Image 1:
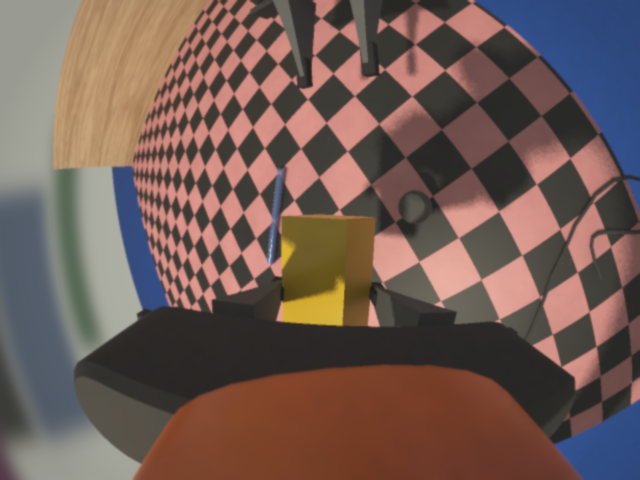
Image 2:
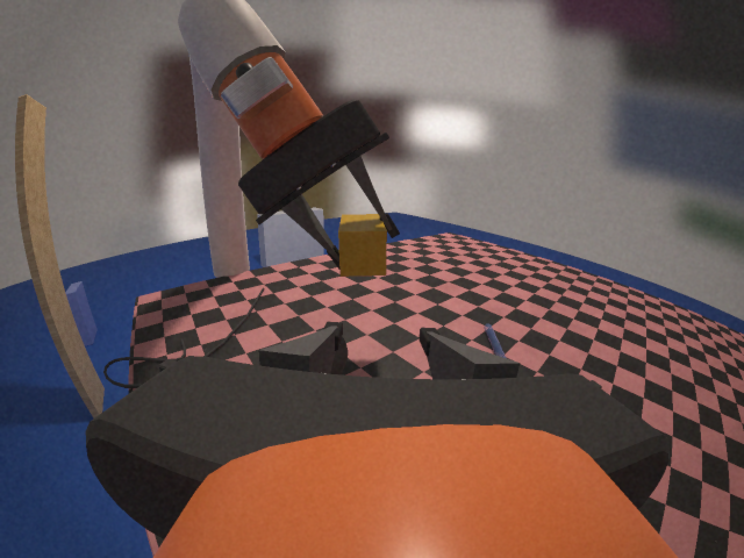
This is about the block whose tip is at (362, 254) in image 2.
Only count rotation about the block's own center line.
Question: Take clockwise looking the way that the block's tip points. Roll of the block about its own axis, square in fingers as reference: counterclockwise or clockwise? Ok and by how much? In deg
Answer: 32° counterclockwise
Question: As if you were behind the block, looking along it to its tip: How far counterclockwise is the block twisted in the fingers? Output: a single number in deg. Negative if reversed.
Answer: 32
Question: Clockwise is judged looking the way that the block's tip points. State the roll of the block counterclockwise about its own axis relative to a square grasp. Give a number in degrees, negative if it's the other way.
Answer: 32
